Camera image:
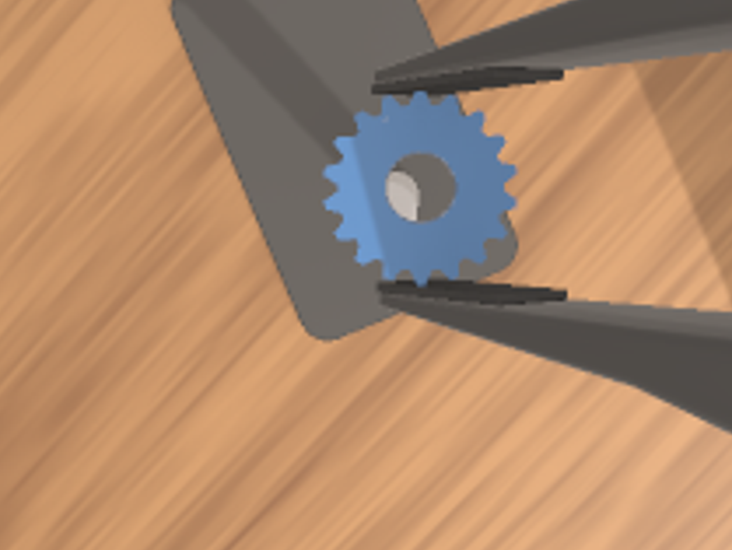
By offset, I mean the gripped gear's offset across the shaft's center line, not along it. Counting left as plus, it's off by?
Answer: -5.0 mm
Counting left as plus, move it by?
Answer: 5.0 mm
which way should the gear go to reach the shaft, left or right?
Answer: left
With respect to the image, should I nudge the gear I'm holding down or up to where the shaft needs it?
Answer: down
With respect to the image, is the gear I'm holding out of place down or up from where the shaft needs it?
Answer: up
